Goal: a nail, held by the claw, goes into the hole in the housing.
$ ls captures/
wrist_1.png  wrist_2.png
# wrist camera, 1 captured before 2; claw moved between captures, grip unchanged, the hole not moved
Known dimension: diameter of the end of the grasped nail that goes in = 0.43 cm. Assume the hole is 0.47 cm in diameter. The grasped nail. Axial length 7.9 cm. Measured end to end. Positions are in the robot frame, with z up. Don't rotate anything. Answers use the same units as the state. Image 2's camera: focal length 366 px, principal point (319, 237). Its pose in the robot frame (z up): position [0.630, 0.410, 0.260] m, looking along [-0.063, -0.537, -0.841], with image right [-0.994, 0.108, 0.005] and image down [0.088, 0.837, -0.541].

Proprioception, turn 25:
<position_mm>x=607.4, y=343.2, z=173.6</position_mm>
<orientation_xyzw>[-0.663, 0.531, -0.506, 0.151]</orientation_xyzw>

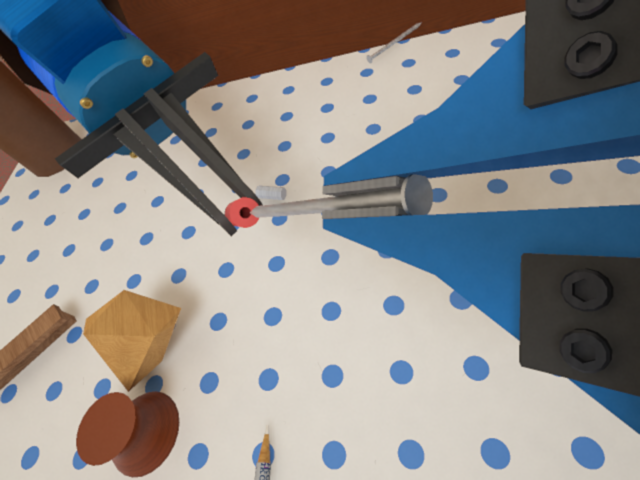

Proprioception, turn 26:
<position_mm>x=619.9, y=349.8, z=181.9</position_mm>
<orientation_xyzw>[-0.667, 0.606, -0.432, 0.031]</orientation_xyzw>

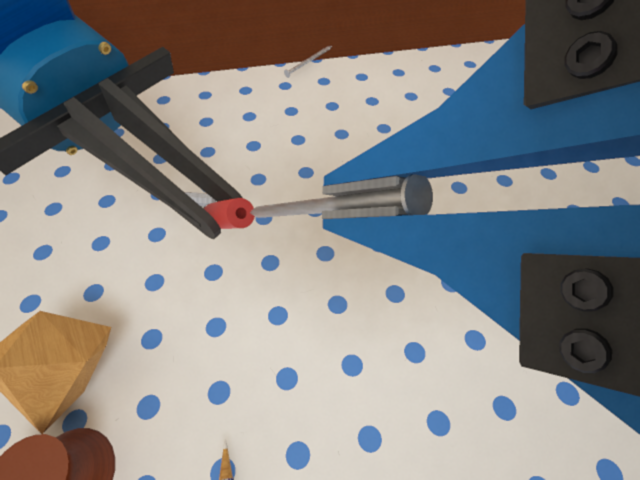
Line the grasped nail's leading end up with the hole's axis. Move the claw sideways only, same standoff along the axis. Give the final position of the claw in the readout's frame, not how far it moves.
x=621.1, y=350.1, z=182.6
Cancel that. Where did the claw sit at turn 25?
x=607.4, y=343.2, z=173.6
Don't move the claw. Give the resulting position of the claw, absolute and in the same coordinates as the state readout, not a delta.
x=619.9, y=349.8, z=181.9
